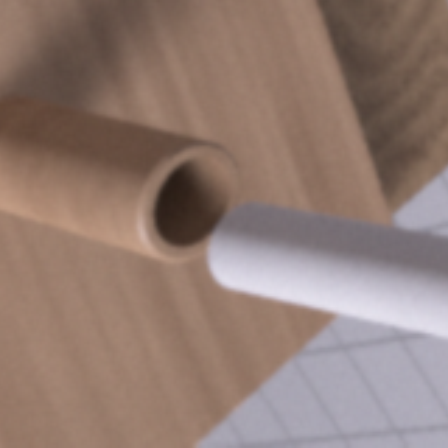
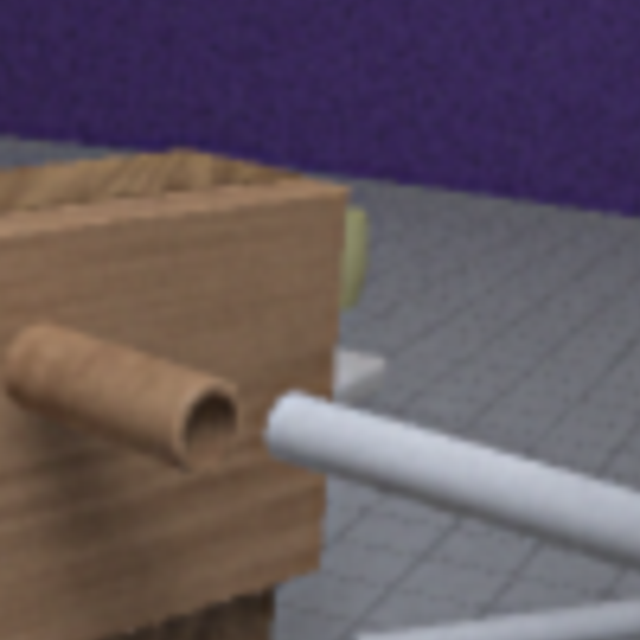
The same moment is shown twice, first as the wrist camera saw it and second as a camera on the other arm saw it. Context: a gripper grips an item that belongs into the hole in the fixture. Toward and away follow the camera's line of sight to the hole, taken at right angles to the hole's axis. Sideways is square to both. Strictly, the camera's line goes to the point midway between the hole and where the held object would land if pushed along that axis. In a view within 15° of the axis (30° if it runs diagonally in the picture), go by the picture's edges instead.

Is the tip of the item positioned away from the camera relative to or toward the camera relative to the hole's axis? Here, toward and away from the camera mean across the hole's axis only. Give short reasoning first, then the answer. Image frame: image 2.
Image 2: tip at (288, 427), hole at (210, 428)
Image 1: tip at (245, 245), hole at (192, 201)
Let g be the gap along the axis, d the offset away from image 2's camera, and s the offset downward in image 2
s ≈ -2.9 mm
In image 2 it looks 7.7 mm out along the axis: 0.74 g + 0.68 d + 0.01 s = 7.7
In image 1 it looks 5.6 mm out along the axis: 0.63 g - 0.34 d + 0.7 s = 5.6
Solving: g = 11.5 mm, d = -1.1 mm
Answer: toward
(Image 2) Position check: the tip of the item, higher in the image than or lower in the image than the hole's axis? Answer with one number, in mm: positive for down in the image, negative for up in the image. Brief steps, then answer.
Tip at (288, 427), hole at (210, 428)
Gap along the axis ≈ 11.5 mm
Pushed straight in, it lands at (213, 401)
Its miss has a component of 26.5 px up in the image
Scale that way ≈ 9.04 px/mm
Offset = 26.5 / 9.04 = 2.9 mm
Answer: -2.9
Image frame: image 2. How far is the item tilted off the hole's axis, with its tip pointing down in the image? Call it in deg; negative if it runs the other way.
2
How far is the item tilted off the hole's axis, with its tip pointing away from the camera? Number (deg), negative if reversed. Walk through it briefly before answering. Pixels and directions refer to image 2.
If it were straight, the item would be seen about 50° from end-on
It's seen about 54° from end-on
Its tail end leans 54 - 50 = 4° away from the camera, so its tip points toward the camera
Answer: -4
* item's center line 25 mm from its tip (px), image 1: (439, 284)
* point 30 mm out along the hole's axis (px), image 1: (418, 264)
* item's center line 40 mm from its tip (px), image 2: (616, 526)
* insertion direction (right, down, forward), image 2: [-0.66, -0.29, 0.69]
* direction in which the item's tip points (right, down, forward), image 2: [-0.72, -0.27, 0.64]
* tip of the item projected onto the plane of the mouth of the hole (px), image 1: (164, 221)
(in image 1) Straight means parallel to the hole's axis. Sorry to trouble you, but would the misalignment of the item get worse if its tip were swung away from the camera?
Yes
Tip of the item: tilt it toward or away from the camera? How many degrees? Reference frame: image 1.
Toward, 4°
